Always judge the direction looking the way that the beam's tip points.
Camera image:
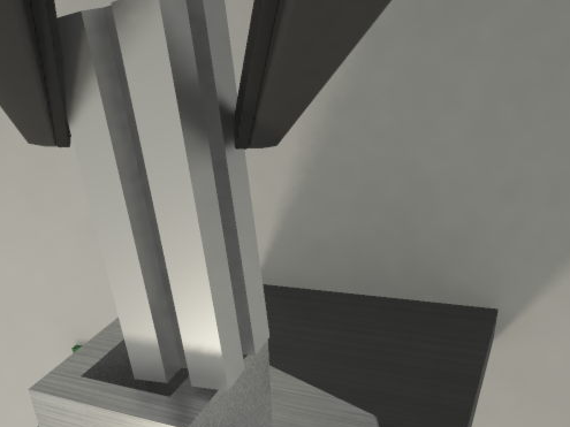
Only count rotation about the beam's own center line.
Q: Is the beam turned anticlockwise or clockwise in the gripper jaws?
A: clockwise
